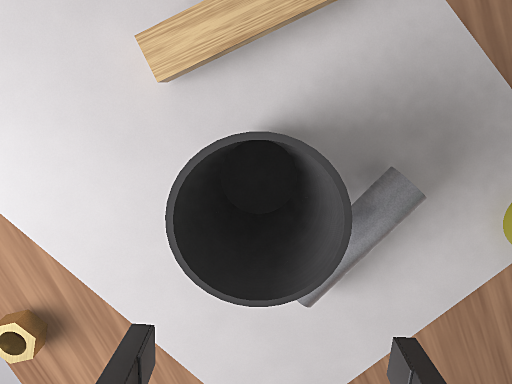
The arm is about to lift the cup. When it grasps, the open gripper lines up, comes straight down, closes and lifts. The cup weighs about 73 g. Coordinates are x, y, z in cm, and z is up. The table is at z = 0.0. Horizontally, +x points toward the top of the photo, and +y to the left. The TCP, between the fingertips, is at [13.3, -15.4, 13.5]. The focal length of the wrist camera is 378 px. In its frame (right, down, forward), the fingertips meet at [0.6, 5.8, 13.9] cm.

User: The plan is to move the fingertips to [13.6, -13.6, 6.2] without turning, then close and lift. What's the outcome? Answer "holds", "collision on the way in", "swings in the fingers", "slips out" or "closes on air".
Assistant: collision on the way in

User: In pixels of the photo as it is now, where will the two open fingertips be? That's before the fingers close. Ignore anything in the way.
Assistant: [156, 251] and [312, 259]
